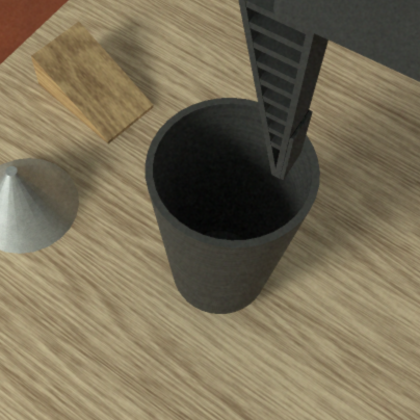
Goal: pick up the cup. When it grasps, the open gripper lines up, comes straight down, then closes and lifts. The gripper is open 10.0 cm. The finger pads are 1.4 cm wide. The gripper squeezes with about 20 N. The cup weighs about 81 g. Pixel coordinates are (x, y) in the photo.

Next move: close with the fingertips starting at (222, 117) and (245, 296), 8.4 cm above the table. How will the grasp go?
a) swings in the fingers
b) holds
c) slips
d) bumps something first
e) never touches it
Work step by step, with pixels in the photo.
Way in: clear.
The fingers overlap it by 3.1 cm from their tips.
Width at the pads: 7.7 cm
Once gripped, the pads press on it about 5° from head-on.
Weight: about 81 g
Center of mass: (224, 228), 0.4 cm horizontally from the middle of where it's gripped
The pads can hold that.
Answer: b
